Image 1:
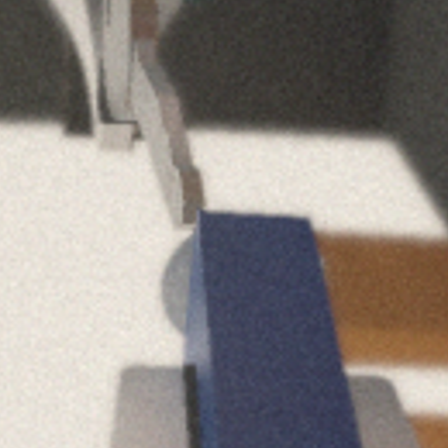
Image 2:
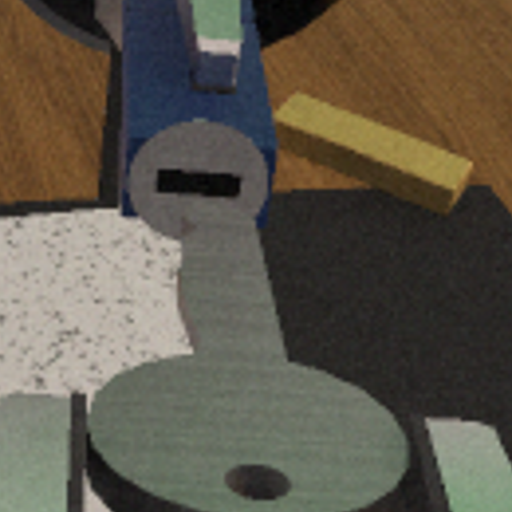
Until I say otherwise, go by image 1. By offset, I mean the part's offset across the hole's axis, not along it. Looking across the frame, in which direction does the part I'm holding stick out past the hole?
To the left.
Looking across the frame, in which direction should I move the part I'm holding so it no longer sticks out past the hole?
To the right.
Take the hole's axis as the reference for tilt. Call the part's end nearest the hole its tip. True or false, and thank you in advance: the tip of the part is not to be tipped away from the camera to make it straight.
True
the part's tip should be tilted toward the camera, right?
yes
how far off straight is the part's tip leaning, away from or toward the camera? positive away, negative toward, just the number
+2°
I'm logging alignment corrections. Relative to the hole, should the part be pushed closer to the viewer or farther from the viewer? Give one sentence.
It should be pushed farther from the viewer.
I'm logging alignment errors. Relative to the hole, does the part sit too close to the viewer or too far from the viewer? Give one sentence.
It sits too close to the viewer.
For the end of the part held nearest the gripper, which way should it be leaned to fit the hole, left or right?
right
